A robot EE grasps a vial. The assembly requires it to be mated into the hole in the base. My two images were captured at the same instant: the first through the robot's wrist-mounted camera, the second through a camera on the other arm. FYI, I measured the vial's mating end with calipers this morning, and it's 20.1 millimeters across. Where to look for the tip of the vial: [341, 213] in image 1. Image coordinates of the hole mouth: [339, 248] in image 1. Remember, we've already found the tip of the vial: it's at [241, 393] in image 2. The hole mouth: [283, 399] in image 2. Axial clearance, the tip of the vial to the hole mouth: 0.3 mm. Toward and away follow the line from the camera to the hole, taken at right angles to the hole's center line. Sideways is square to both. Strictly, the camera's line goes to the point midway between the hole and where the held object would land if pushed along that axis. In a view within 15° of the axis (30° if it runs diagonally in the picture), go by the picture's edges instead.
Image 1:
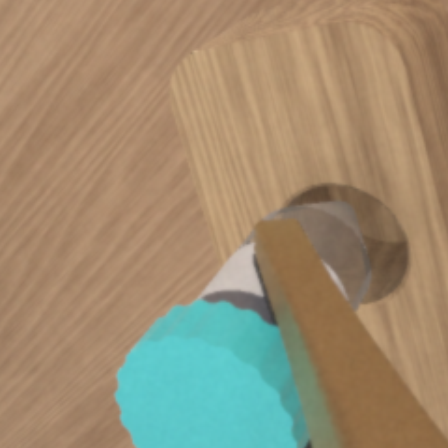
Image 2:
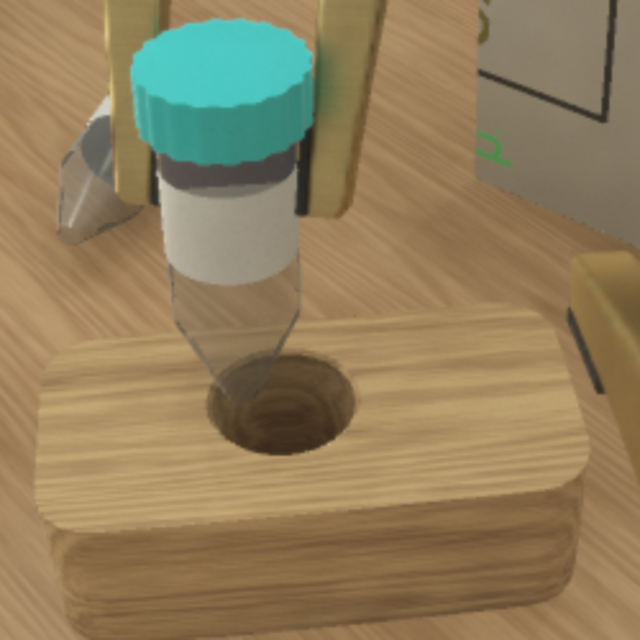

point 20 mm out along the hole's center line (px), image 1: [299, 301]
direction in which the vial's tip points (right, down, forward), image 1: [0.51, -0.38, 0.77]
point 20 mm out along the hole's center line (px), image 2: [275, 305]
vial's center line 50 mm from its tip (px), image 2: [225, 131]
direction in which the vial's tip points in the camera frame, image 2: [0.03, 0.77, 0.64]
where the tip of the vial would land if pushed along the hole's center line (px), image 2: [241, 394]
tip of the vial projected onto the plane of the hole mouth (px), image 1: [341, 213]
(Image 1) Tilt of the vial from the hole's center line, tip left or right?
left
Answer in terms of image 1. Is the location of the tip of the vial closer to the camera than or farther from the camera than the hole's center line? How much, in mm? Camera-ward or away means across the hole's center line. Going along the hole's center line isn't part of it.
closer, 6.0 mm
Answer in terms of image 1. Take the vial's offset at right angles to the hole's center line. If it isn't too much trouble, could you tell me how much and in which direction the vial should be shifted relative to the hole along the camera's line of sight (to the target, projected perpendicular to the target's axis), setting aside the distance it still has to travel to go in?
6.0 mm away from the camera
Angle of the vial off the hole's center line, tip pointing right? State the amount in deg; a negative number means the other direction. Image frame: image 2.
-2
